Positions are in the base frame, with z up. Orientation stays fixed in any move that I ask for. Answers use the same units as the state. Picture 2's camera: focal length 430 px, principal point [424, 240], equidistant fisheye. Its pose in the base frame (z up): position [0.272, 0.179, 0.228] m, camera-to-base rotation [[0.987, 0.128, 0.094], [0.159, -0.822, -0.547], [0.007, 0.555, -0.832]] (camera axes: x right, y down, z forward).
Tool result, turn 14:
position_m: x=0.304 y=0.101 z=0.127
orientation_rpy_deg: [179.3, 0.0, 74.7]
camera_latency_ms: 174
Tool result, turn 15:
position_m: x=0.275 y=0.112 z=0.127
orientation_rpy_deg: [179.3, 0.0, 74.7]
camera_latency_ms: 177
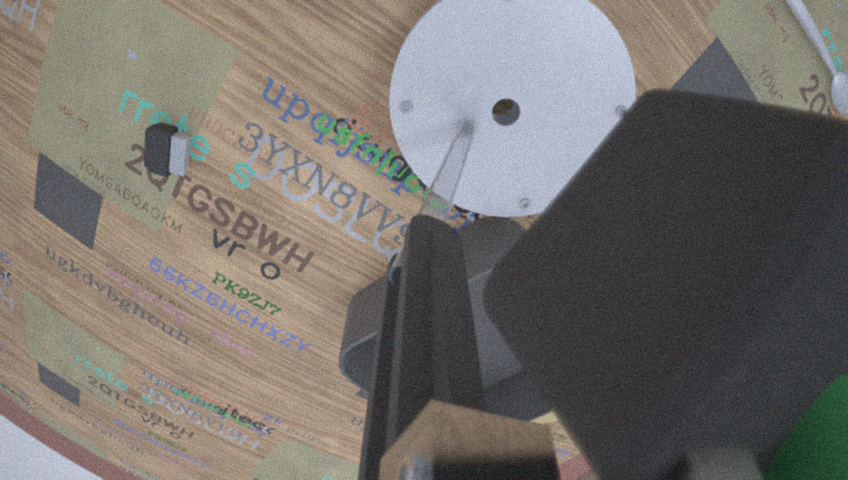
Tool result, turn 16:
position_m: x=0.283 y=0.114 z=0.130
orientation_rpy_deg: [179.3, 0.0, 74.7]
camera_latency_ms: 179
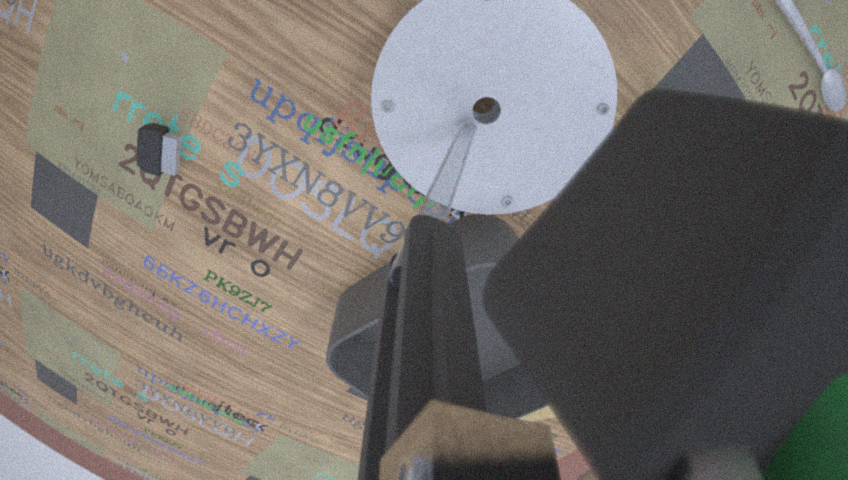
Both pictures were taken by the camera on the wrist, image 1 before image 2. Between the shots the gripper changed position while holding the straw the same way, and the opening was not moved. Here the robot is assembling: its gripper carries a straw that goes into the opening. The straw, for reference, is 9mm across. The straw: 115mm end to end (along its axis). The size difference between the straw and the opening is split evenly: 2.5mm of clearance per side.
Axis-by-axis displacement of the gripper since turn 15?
x=0.008 y=0.002 z=0.003
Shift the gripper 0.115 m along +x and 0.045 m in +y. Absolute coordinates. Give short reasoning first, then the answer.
Now at x=0.283 y=0.114 z=0.130
Move by x=0.115 y=0.045 z=0.000
x: 0.283 + 0.115 = 0.398
y: 0.114 + 0.045 = 0.159
z: 0.130 + 0.000 = 0.130
Final answer: x=0.398 y=0.159 z=0.130
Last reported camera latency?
179 ms
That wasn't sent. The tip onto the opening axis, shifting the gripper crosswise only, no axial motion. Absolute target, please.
x=0.291 y=0.124 z=0.130
